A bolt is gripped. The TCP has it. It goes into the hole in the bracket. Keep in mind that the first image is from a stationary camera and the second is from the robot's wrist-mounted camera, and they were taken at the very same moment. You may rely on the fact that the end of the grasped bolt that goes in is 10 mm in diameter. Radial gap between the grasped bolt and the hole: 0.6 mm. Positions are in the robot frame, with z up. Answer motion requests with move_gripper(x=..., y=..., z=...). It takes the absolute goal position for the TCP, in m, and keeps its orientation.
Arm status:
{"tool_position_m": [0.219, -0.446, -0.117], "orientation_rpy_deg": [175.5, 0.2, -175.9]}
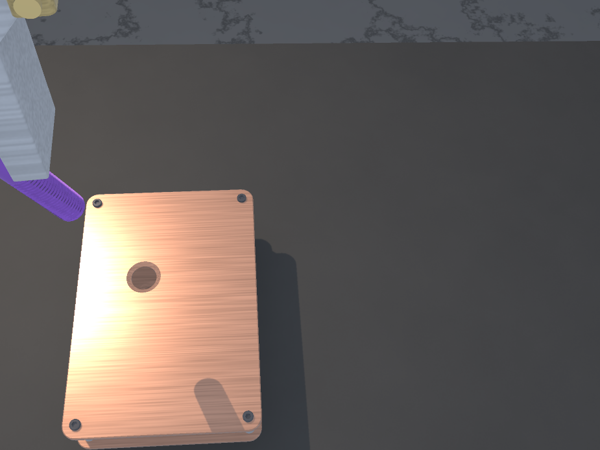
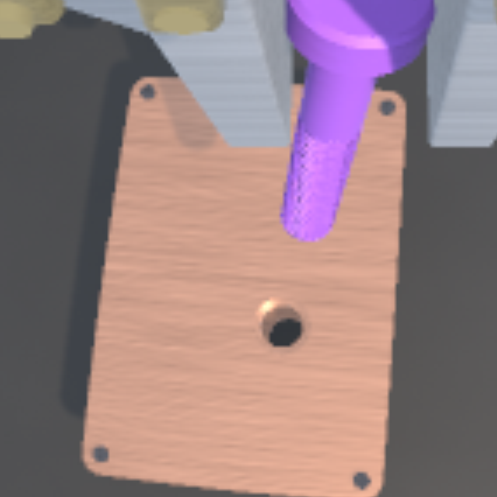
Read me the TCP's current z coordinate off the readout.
-0.117 m
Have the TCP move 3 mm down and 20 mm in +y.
move_gripper(x=0.219, y=-0.426, z=-0.120)
